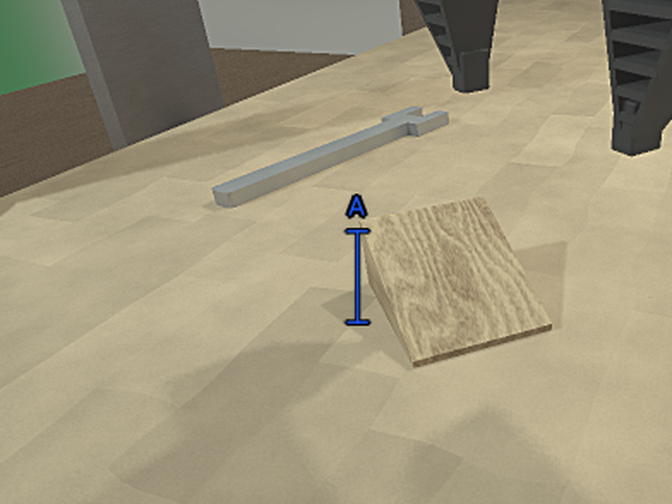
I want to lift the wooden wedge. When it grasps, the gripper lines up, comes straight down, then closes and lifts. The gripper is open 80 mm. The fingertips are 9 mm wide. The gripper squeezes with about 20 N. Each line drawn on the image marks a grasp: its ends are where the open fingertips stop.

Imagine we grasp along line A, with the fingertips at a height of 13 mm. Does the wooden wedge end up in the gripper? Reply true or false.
false
